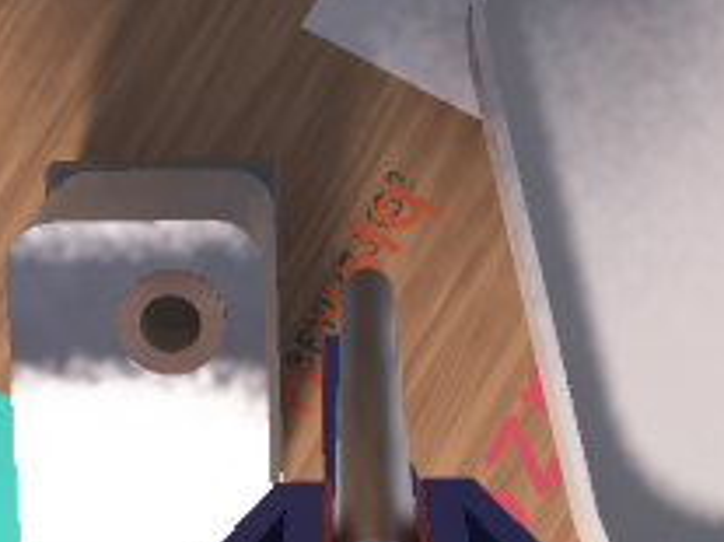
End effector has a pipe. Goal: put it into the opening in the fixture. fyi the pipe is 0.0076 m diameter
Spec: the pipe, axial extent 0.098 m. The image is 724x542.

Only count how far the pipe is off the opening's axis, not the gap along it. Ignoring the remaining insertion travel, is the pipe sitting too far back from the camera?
No.
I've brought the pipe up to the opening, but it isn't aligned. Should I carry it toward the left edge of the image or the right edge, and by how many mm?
The left edge, 28.0 mm
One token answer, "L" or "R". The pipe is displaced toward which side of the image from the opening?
R
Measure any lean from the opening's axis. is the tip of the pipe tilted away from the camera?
yes
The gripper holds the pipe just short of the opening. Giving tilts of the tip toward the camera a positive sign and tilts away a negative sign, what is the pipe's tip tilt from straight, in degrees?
-2°
